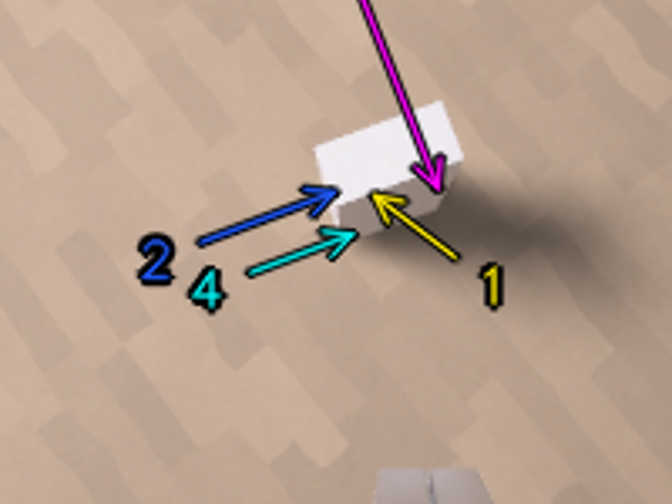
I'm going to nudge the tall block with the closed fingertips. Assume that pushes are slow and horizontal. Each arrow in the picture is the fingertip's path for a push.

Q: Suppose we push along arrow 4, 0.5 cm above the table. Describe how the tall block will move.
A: It slides, and turns counterclockwise by about 10° (seen from above).
